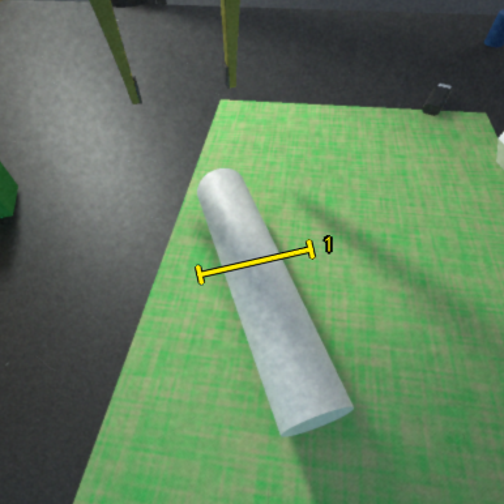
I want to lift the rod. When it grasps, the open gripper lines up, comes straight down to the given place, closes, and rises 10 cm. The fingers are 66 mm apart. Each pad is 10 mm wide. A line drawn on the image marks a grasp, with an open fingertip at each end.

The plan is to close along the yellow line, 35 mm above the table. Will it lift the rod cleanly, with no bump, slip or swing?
No.
